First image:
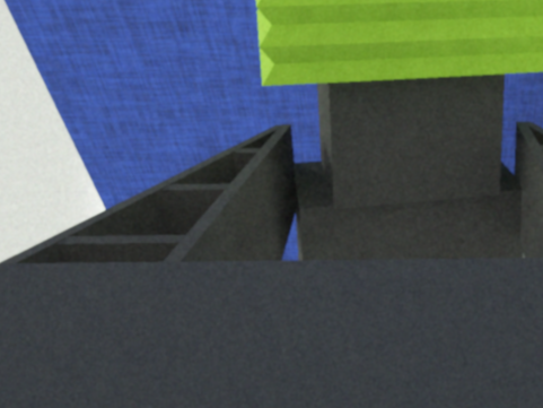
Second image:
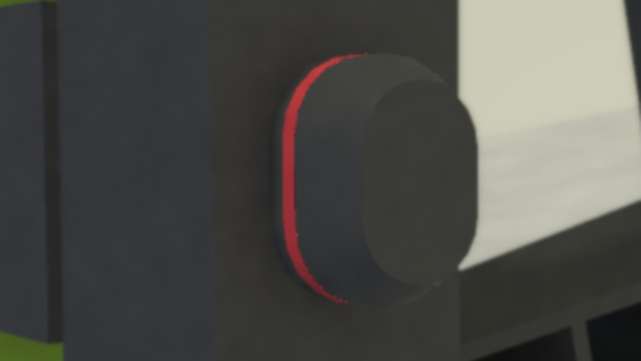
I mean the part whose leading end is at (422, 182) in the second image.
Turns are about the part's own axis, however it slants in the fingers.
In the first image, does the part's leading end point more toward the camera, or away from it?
away
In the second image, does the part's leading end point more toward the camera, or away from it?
toward
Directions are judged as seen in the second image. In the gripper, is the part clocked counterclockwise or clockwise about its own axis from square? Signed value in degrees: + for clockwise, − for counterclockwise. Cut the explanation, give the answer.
+12.9
